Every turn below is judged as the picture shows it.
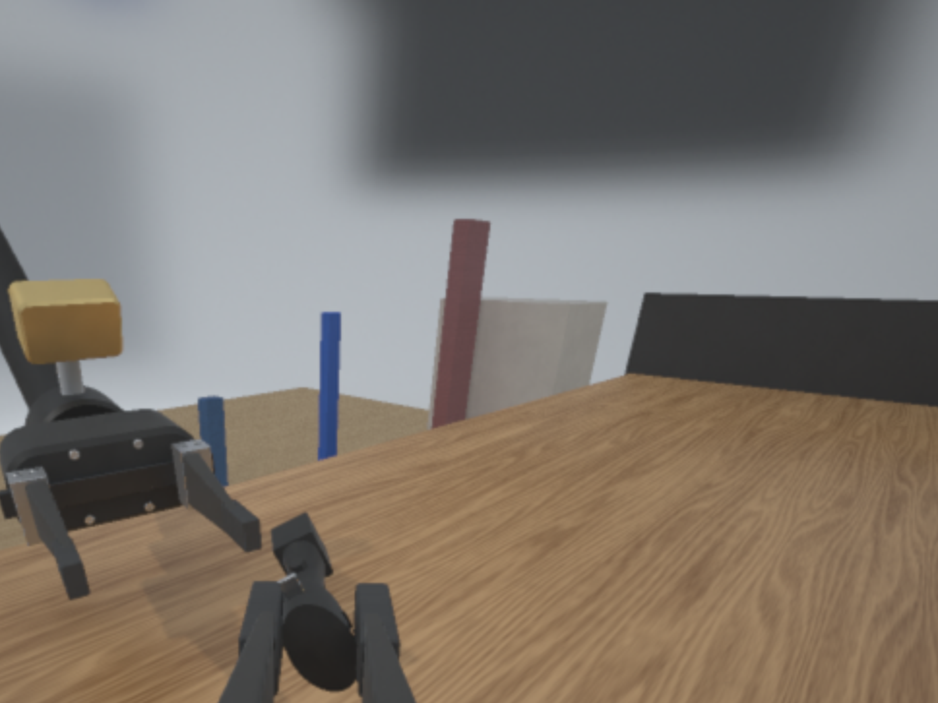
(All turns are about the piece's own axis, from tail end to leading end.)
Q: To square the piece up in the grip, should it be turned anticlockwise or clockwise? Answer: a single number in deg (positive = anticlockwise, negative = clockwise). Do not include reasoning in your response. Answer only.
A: -26
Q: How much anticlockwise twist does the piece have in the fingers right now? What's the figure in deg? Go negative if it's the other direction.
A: 26
